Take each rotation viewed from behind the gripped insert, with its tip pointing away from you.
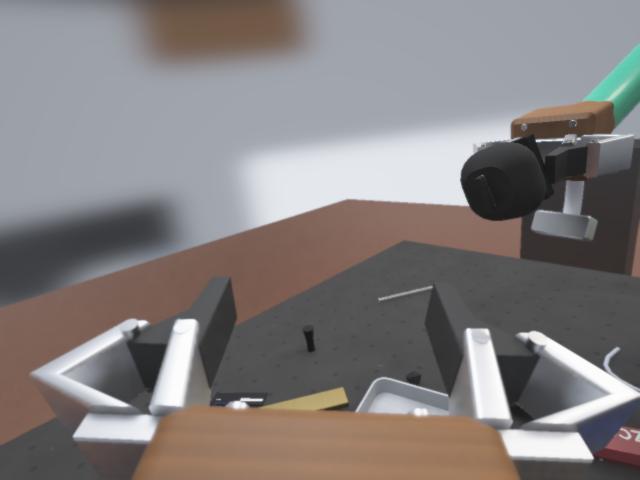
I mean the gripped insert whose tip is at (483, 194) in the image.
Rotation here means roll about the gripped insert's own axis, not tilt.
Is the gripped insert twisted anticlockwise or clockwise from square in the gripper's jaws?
clockwise

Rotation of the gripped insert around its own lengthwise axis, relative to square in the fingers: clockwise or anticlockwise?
clockwise
